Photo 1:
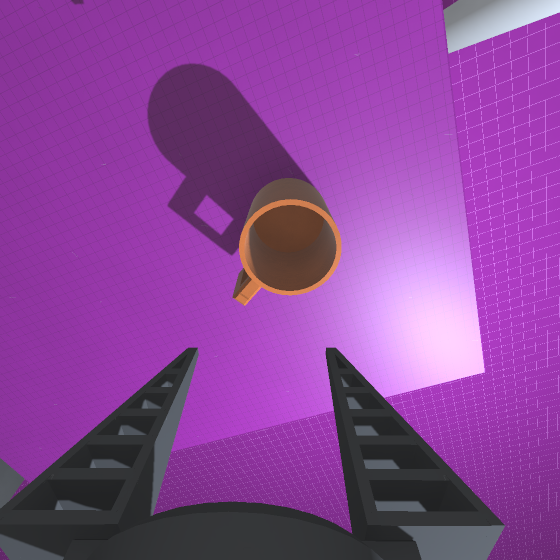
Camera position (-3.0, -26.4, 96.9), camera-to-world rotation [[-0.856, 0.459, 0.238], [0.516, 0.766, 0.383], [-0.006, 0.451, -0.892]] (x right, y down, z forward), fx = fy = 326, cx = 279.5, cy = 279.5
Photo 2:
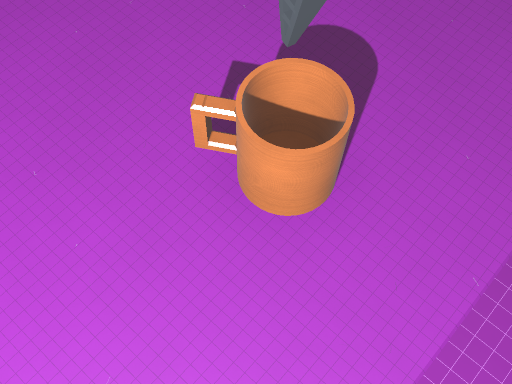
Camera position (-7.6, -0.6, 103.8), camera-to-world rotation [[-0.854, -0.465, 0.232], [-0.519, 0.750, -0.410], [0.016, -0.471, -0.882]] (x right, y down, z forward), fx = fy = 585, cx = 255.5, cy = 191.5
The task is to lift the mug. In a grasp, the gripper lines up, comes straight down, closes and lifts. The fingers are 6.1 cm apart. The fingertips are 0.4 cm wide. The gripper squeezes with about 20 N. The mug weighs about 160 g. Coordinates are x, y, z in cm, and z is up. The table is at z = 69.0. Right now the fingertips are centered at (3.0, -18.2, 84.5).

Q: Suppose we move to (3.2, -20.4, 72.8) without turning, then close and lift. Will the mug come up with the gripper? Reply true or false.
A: true

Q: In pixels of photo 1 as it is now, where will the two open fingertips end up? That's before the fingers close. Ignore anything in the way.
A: (213, 235) and (292, 235)

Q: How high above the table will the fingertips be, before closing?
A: 3.8 cm
